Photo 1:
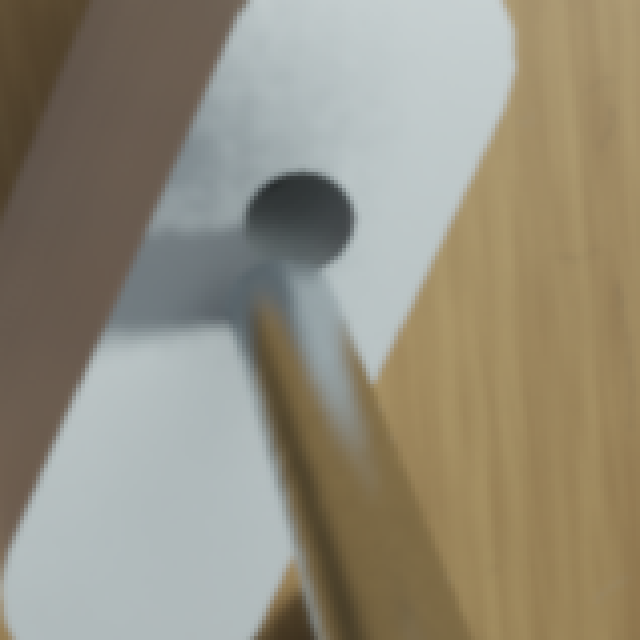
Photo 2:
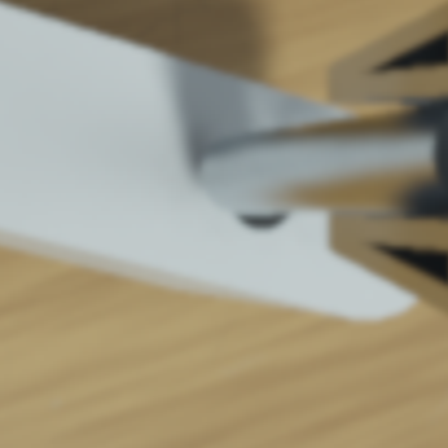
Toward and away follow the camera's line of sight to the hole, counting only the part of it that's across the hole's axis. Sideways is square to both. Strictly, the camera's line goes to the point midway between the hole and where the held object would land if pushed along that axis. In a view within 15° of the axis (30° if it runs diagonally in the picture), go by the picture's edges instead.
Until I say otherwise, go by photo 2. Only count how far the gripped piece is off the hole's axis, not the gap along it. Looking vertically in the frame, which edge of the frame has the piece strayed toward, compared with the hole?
The top edge
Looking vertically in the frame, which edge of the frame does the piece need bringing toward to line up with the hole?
The bottom edge
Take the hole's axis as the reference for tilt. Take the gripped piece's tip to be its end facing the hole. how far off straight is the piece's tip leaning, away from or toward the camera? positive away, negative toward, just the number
+9°
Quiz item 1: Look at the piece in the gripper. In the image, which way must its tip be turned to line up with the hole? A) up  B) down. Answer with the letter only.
A
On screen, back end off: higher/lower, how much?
Higher, 2°
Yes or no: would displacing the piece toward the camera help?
No
